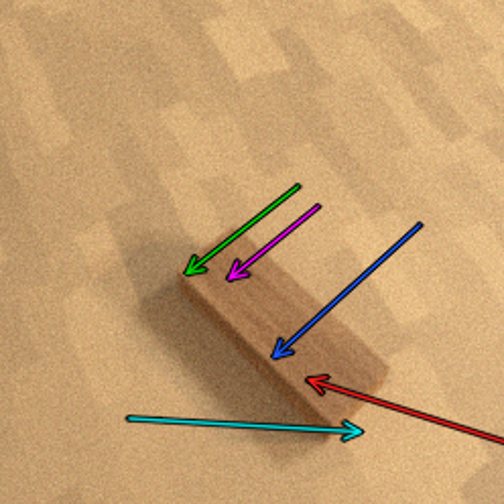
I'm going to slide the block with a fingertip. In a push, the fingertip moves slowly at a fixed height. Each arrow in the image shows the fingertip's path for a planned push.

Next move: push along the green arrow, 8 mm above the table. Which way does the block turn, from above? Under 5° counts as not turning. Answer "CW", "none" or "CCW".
CCW
